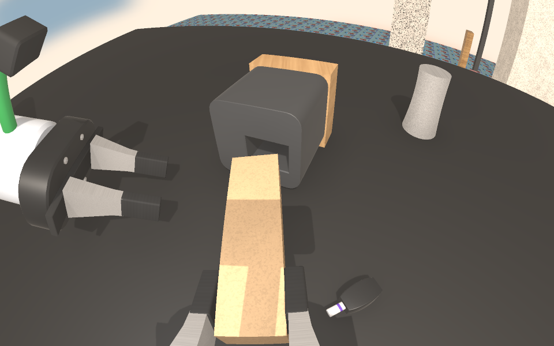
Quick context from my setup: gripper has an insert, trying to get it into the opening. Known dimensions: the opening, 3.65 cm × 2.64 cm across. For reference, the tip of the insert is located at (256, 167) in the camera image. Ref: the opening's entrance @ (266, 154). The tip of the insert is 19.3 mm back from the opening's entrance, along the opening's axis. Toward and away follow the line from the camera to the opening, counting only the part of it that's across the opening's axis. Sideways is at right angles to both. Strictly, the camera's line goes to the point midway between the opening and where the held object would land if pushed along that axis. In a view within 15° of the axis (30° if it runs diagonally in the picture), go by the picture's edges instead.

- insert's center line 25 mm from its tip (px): (256, 193)
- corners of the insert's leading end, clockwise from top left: (232, 157), (277, 153), (280, 176), (238, 179)
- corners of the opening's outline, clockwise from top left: (244, 136), (288, 146), (288, 172), (247, 161)
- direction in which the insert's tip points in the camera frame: [-0.02, -0.68, 0.73]
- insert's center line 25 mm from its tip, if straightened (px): (239, 191)
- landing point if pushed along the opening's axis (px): (268, 151)
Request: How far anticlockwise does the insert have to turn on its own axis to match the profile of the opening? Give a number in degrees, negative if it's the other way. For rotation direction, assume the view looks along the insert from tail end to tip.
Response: -3
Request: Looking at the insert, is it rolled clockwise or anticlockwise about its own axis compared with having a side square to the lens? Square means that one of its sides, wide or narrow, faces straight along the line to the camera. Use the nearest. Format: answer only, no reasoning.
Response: anticlockwise
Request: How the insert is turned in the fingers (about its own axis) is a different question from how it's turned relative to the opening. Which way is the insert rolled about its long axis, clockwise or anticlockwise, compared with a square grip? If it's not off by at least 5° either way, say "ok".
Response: ok
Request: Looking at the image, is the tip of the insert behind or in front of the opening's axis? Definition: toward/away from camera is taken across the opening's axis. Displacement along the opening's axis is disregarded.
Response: in front
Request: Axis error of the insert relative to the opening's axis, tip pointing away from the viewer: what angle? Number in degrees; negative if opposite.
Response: 14
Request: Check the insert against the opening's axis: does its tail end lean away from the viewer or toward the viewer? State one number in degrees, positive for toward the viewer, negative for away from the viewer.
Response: 14
